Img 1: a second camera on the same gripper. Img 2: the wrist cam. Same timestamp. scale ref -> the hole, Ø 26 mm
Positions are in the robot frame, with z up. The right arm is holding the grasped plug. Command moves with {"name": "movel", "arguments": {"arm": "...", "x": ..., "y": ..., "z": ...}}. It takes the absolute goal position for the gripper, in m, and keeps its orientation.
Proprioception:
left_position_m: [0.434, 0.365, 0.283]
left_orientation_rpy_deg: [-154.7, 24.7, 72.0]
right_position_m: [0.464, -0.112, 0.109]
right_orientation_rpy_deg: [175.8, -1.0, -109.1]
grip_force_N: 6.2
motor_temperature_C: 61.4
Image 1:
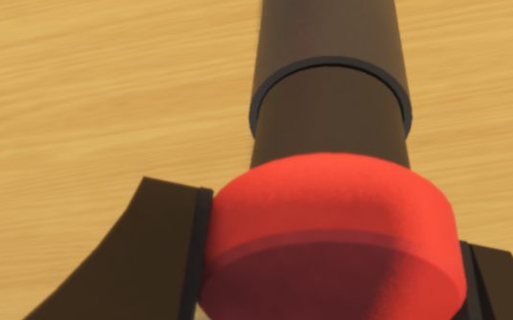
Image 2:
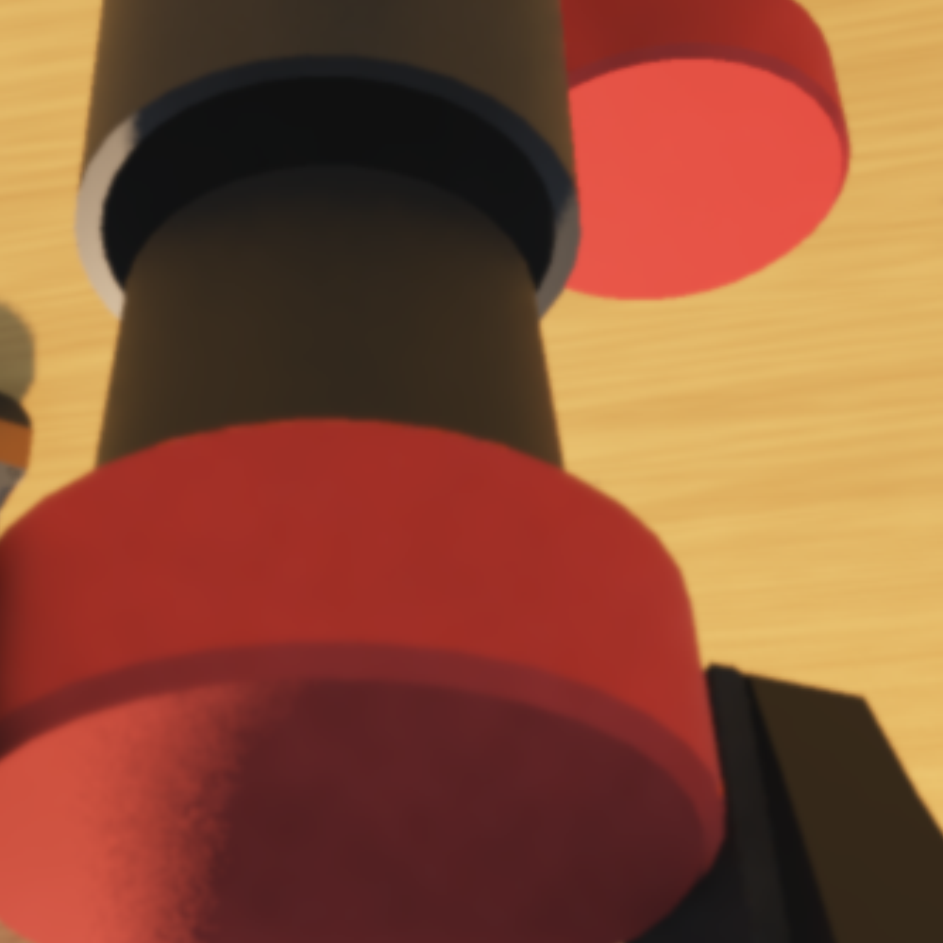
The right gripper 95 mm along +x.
{"name": "movel", "arguments": {"arm": "right", "x": 0.559, "y": -0.112, "z": 0.109}}
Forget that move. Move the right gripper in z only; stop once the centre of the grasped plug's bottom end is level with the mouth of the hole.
{"name": "movel", "arguments": {"arm": "right", "x": 0.464, "y": -0.112, "z": 0.106}}
